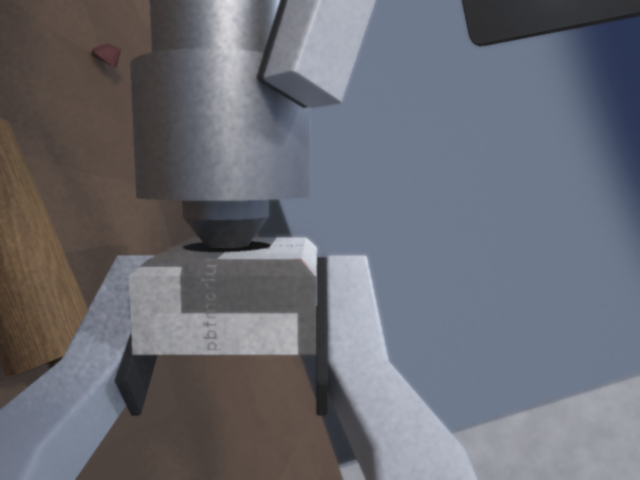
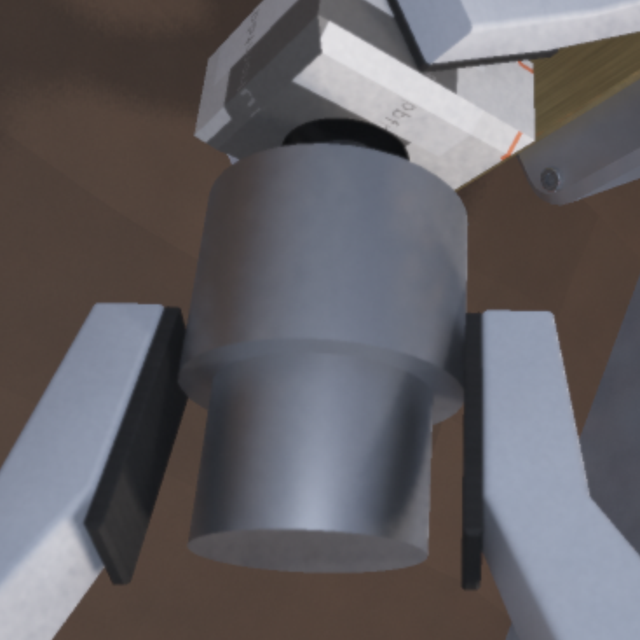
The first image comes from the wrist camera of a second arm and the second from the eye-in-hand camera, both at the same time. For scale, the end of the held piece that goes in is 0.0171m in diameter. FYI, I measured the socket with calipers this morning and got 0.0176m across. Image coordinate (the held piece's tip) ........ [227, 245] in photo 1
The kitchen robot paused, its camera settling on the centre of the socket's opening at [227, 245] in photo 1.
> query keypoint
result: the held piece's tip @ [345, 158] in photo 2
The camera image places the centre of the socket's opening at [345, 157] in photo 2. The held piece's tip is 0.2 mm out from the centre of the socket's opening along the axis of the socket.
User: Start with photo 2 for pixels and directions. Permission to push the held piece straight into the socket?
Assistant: Yes. It's lined up and straight, so push it straight in.
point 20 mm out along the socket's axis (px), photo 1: [224, 145]
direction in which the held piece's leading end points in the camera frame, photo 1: [0.00, 0.99, 0.13]
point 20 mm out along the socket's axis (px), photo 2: [334, 287]
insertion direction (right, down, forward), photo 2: [0.01, -0.89, 0.45]
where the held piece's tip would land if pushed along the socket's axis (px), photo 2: [345, 157]
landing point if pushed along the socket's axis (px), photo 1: [227, 245]
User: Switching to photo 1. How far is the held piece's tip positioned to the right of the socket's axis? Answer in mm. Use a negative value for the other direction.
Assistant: 0
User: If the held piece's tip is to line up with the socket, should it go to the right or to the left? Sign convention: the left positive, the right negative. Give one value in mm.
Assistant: 0
